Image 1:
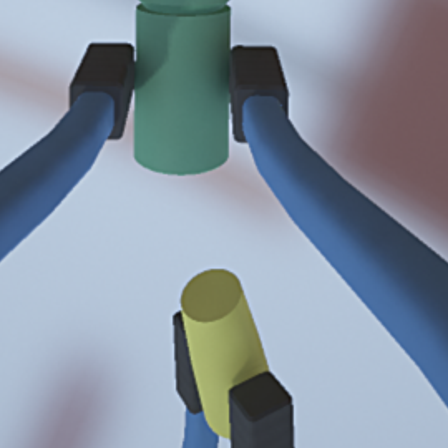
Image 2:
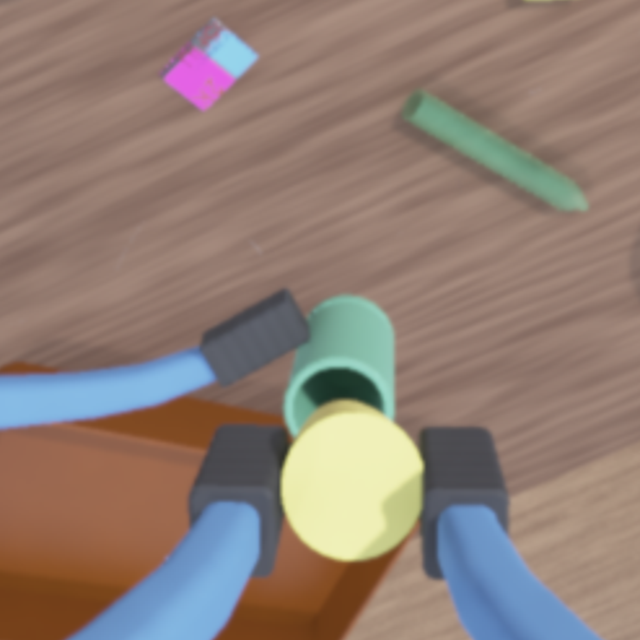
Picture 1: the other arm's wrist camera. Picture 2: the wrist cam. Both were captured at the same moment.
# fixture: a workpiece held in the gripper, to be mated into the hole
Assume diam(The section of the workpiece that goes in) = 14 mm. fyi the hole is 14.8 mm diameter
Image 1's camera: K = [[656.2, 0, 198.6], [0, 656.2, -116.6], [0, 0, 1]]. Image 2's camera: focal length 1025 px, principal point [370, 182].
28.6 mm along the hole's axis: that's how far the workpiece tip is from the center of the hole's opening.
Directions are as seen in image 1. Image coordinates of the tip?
[210, 294]
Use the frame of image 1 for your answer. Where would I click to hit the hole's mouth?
[181, 155]
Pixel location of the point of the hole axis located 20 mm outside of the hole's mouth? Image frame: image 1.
[179, 265]
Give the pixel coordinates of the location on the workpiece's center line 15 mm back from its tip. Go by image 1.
[228, 356]
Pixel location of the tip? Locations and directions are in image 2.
[344, 448]
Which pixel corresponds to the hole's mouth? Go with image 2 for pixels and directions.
[338, 410]
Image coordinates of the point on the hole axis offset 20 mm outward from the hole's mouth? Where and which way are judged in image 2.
[331, 472]
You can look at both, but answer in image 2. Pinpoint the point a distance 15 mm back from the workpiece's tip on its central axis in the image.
[349, 467]
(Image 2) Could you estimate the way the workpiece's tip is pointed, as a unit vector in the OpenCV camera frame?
[-0.06, 0.11, 0.99]
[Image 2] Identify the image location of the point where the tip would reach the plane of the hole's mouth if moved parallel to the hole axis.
[352, 362]
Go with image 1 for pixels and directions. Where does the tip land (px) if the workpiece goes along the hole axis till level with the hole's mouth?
[213, 143]
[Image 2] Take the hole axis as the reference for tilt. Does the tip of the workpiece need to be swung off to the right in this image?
Yes.
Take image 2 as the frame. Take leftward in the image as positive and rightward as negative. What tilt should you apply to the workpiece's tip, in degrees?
-3°
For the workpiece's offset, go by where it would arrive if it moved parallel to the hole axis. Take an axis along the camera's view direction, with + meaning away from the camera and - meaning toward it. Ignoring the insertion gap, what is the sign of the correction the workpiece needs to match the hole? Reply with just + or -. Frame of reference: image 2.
+
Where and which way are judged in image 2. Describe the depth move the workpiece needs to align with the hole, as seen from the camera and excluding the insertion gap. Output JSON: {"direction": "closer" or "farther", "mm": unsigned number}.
{"direction": "farther", "mm": 8}
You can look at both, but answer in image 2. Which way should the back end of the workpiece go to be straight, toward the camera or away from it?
Away from the camera, by 19°.
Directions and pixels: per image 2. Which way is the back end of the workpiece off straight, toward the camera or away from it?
Toward the camera, by 19°.
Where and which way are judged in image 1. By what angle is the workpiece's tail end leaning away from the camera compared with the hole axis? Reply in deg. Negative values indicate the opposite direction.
13
